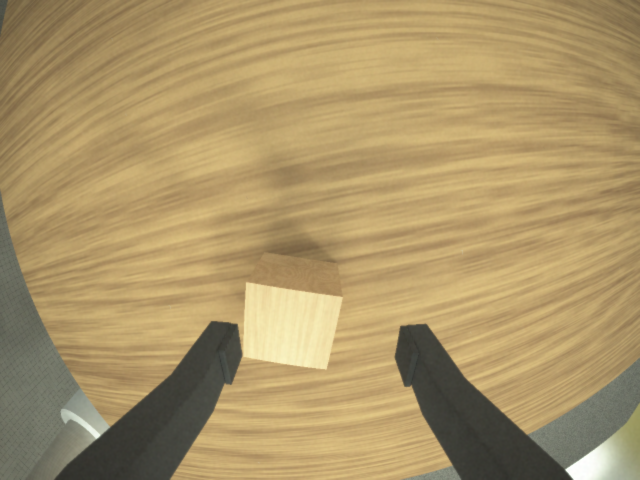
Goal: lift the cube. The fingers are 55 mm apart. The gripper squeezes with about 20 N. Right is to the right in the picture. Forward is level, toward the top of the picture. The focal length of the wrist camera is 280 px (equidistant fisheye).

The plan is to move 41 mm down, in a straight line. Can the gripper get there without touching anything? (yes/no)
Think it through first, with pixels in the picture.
Path of the gripper's tip: (318, 343) to (319, 291)
Height above the table: 78 mm to 37 mm
After 35 mm, a finger hits the cube at (256, 309).
Answer: no

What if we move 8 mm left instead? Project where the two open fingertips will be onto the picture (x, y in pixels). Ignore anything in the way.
(219, 338) and (374, 343)

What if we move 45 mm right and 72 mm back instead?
(354, 450) and (455, 437)

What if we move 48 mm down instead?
(264, 284) and (374, 286)

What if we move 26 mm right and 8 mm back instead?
(314, 360) and (456, 352)

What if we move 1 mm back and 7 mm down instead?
(245, 332) and (392, 334)

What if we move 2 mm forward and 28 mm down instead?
(256, 299) and (382, 301)

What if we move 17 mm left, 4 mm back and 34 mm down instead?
(225, 302) and (342, 306)
